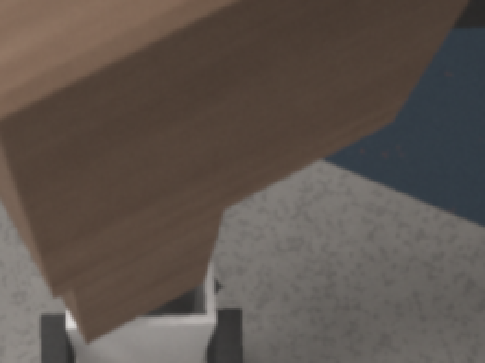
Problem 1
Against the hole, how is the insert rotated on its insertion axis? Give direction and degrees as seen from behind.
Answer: Anticlockwise 27°

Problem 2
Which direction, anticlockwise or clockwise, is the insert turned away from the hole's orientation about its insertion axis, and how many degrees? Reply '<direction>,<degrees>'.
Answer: anticlockwise,27

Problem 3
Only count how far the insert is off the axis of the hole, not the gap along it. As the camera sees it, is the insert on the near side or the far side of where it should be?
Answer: the near side

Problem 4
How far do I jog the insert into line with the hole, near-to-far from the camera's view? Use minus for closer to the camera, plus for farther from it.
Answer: +1.9 mm

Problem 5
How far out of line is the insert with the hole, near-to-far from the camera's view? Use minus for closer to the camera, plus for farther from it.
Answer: -1.9 mm

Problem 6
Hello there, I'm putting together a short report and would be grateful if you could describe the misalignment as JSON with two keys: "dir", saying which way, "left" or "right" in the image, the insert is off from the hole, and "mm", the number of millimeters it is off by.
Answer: {"dir": "left", "mm": 1.6}

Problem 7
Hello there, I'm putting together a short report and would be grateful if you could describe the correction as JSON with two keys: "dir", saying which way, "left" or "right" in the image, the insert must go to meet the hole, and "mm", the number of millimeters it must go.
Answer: {"dir": "right", "mm": 1.6}
